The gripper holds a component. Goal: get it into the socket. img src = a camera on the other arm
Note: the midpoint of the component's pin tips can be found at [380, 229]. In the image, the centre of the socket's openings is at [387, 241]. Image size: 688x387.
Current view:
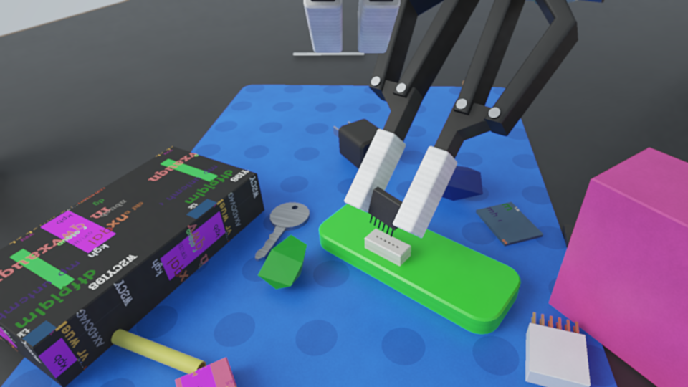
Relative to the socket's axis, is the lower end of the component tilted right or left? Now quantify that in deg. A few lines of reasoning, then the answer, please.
Lower end at [380, 229]
20 mm back along its center line: [389, 198]
If it were straight, that would be at [380, 196]
The difference has a component of 8.6 px right
At about 2.19 px/mm, that's 8.6 / 2.19 = 3.9 mm
Its top leans asin(3.9 / 20) = 11° that way, so its lower end points left
So: left, 11°
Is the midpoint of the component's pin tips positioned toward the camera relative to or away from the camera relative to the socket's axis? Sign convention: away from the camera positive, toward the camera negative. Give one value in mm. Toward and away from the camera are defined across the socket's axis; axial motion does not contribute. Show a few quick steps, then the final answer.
Lower end at [380, 229], socket at [387, 241]
Gap along the axis ≈ 12.7 mm
Pushed straight in, it lands at [380, 248]
Its miss has a component of 7.0 px toward the camera
Scale that way ≈ 1.36 px/mm
Offset = 7.0 / 1.36 = 5.1 mm
So: -5.1
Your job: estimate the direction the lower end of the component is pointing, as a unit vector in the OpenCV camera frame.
[-0.14, 0.76, 0.63]
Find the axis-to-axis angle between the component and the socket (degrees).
12°
